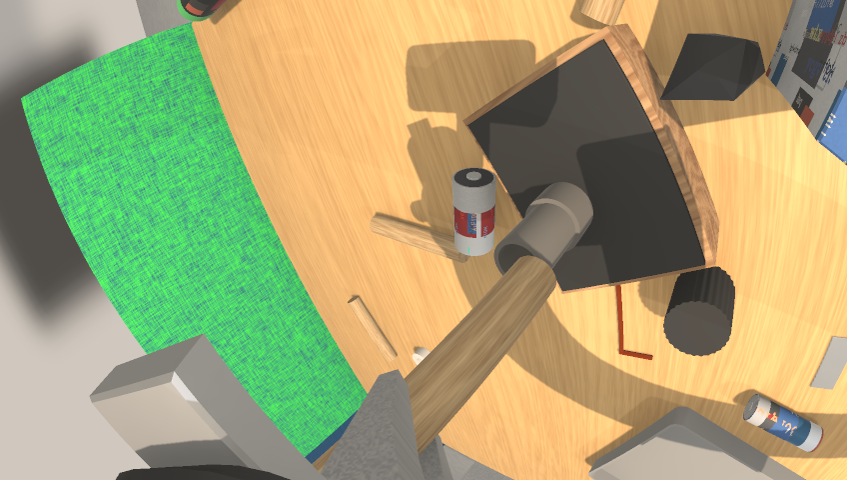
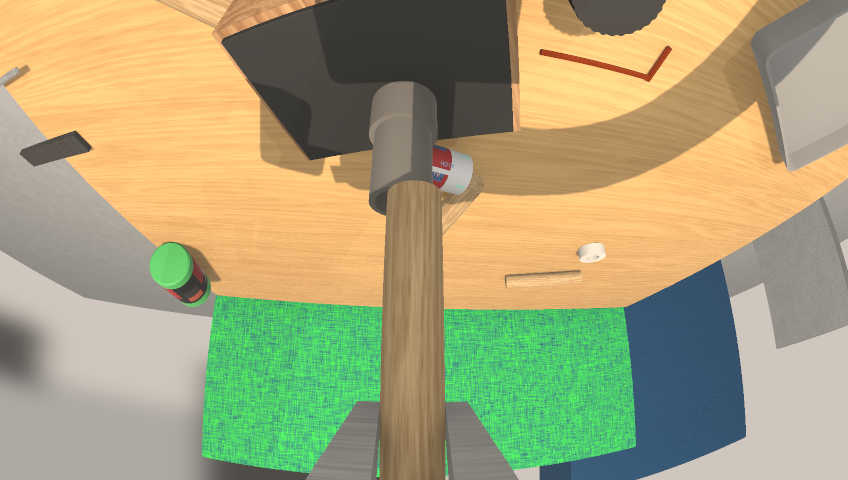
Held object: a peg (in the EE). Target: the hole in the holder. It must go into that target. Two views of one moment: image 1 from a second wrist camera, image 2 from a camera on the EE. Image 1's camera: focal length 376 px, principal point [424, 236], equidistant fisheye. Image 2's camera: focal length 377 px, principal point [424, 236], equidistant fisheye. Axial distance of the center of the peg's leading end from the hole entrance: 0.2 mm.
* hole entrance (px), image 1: [518, 264]
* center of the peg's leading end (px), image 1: [534, 275]
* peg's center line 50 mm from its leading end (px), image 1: [446, 379]
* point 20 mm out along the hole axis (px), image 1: [487, 299]
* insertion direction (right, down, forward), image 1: [0.64, -0.50, 0.58]
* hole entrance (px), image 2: [400, 203]
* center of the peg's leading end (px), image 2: [414, 195]
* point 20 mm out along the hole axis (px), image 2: [399, 261]
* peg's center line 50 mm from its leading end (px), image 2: [412, 362]
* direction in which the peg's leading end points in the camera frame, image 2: [0.00, -0.91, 0.42]
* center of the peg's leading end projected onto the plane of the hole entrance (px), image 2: [414, 194]
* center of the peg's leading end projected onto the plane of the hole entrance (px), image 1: [535, 275]
